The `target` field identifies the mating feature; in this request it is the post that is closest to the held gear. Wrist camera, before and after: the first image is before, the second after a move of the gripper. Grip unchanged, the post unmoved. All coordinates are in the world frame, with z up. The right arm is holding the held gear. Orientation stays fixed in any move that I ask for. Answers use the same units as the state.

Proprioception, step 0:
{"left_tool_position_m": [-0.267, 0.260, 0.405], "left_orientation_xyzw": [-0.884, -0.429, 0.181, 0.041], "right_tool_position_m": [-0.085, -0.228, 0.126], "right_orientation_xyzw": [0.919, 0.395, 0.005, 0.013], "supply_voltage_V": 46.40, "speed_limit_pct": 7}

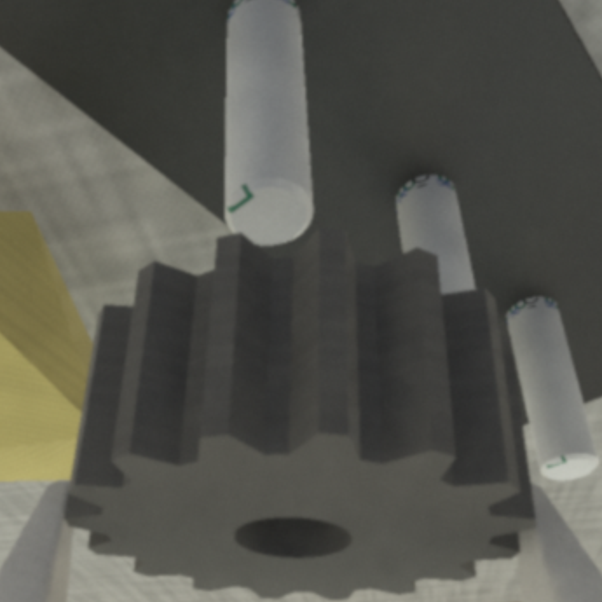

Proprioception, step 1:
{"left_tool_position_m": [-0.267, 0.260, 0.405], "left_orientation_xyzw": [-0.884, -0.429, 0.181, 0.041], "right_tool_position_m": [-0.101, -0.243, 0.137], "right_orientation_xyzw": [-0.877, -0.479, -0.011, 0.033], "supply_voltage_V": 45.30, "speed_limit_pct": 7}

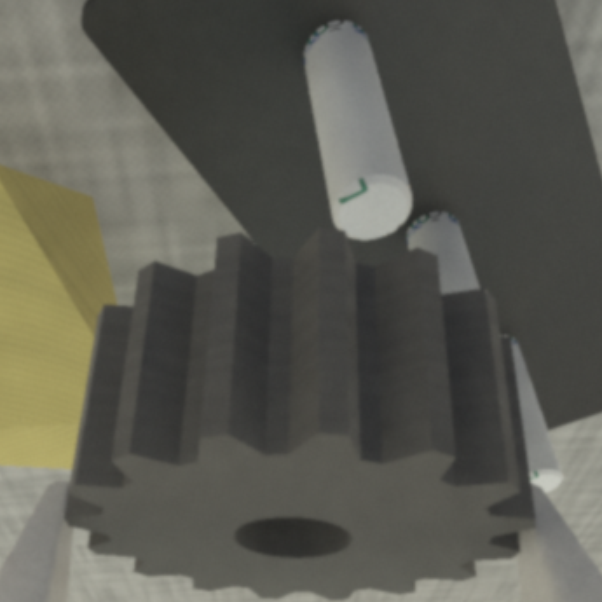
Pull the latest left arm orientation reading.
[-0.884, -0.429, 0.181, 0.041]
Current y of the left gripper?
0.260
